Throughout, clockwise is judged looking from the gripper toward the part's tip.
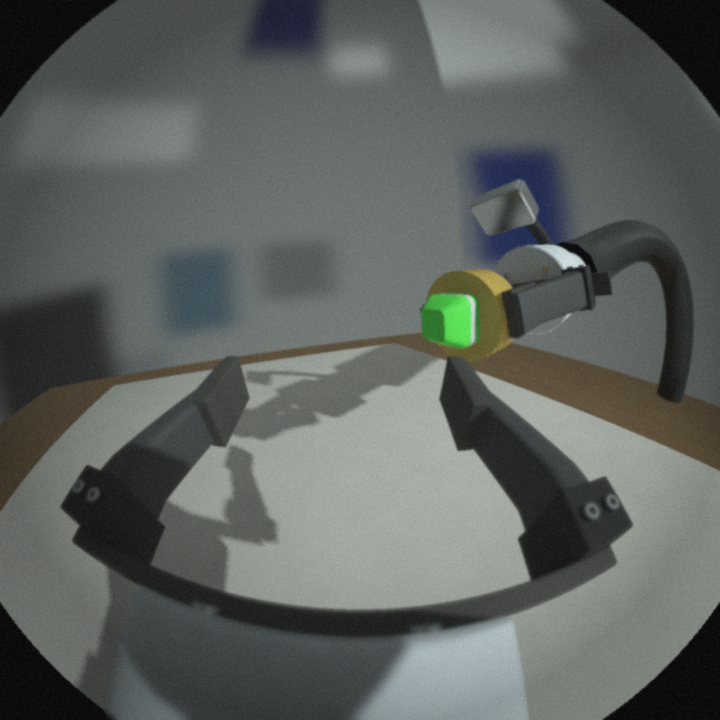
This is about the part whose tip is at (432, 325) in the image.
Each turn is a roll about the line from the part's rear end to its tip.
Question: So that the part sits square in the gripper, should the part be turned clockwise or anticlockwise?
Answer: Clockwise
